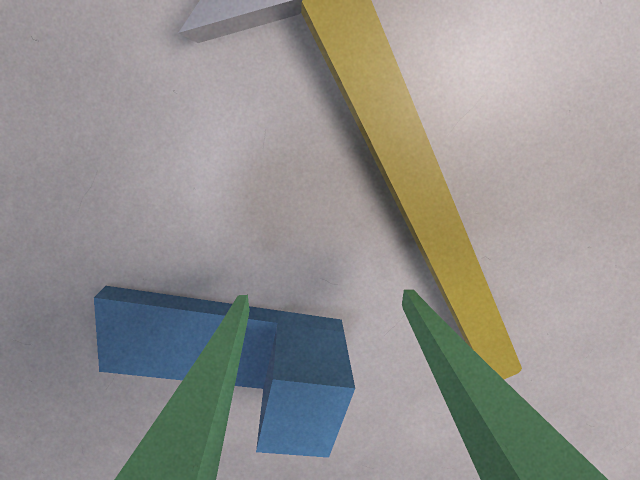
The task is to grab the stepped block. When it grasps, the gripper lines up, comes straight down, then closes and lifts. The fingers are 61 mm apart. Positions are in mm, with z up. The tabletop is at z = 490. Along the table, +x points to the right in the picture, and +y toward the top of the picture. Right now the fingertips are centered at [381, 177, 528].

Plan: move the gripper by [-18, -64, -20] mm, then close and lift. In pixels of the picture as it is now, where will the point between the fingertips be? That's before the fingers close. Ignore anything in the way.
[289, 378]

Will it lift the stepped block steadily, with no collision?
Yes

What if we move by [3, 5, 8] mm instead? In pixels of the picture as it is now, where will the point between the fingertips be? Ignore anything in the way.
[337, 302]

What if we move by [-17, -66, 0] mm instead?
[290, 415]

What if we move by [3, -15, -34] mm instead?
[326, 283]

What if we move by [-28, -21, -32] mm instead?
[267, 298]

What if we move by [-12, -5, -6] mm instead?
[296, 301]

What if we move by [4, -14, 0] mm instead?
[336, 327]
